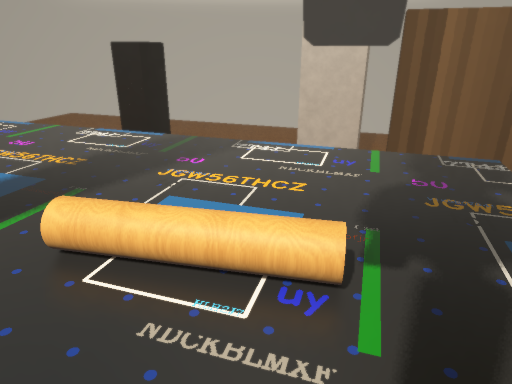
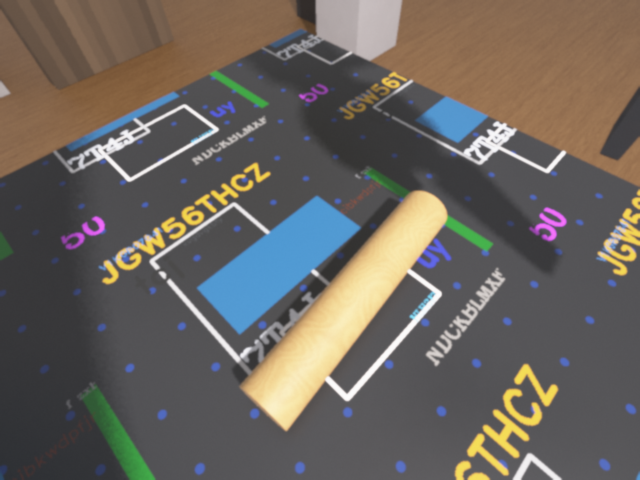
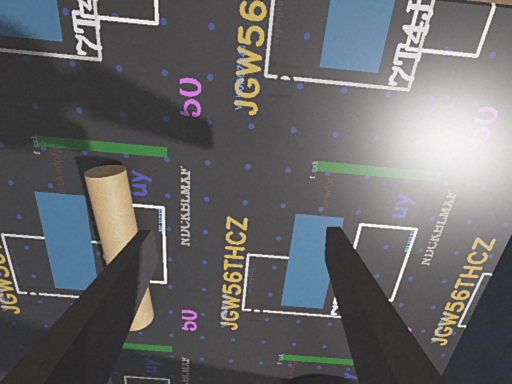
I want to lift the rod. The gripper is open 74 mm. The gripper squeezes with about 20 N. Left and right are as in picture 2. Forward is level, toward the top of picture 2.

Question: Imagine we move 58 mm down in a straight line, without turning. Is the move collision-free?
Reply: Yes.
